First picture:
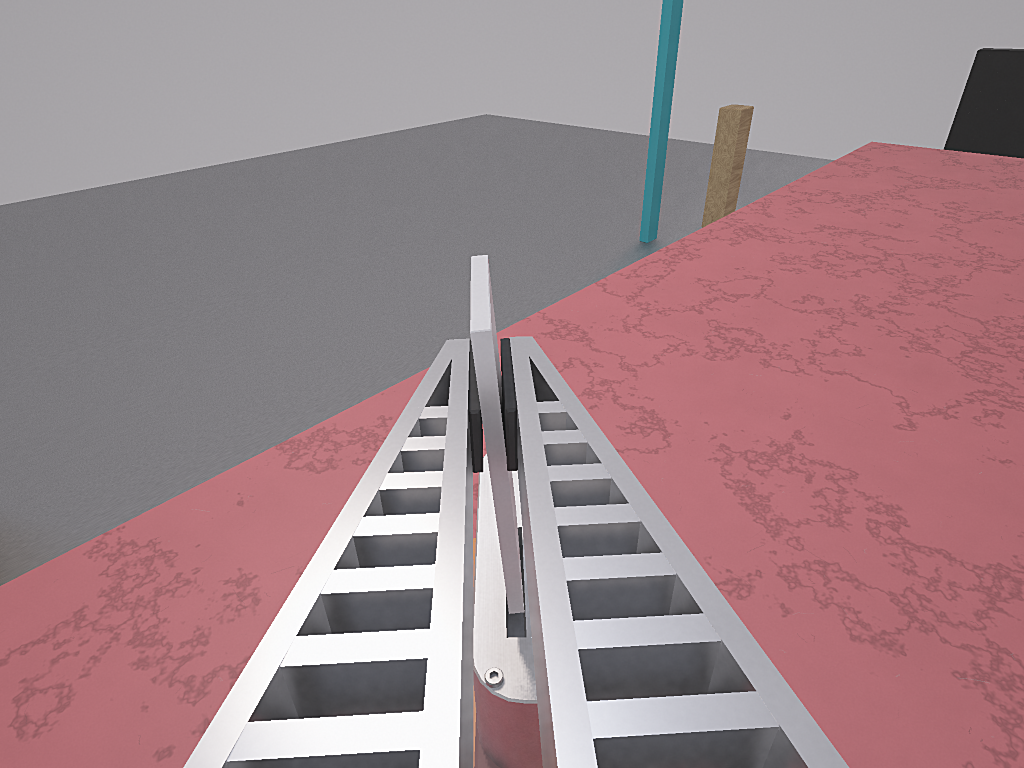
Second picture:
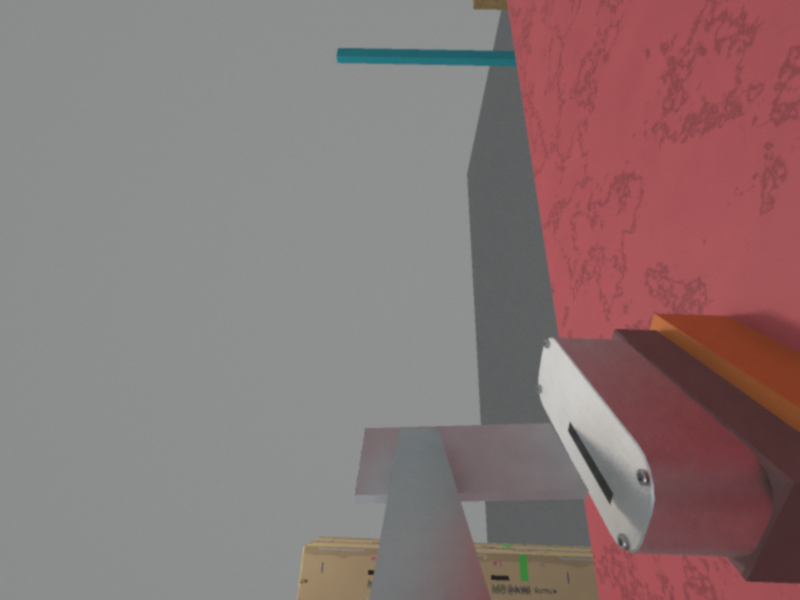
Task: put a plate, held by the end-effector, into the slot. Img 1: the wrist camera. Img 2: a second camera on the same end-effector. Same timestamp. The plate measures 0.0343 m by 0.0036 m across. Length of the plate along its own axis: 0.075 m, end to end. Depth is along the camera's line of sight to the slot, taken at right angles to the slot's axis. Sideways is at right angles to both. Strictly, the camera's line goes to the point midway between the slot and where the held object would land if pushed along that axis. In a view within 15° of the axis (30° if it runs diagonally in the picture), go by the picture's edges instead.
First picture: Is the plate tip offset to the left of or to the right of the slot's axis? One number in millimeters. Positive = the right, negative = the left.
-0.4
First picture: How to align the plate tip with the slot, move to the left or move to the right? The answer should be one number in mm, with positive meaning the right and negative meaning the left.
0.4
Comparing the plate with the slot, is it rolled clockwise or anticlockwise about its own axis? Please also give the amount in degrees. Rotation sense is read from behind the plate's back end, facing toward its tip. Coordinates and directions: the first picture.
anticlockwise, 2°
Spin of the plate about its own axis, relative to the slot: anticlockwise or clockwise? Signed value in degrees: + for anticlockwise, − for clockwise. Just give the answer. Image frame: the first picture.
2
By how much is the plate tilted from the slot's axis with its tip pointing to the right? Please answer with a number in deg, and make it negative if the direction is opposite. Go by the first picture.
4
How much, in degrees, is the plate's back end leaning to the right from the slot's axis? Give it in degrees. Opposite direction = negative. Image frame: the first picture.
-4
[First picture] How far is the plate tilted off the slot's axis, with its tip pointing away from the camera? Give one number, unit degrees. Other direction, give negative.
1
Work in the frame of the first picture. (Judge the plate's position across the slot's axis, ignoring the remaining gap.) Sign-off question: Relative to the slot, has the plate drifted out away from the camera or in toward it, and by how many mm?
Out away from the camera, 0.9 mm
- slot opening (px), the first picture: x=514, y=577
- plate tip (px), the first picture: x=512, y=556
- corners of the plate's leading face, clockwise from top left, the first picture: x=503, y=509, x=516, y=507, x=524, y=612, x=509, y=614
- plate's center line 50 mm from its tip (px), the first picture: x=493, y=395
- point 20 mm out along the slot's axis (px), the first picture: x=513, y=521
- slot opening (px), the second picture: x=587, y=458
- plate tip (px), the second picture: x=566, y=456
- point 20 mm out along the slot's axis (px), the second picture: x=531, y=456
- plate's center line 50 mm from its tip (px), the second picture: x=427, y=460
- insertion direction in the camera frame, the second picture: [1.00, 0.03, -0.02]
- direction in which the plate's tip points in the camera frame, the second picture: [1.00, -0.04, -0.03]
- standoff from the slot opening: 6.9 mm
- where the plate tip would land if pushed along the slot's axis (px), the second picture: x=586, y=457
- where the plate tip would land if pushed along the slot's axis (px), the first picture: x=513, y=574
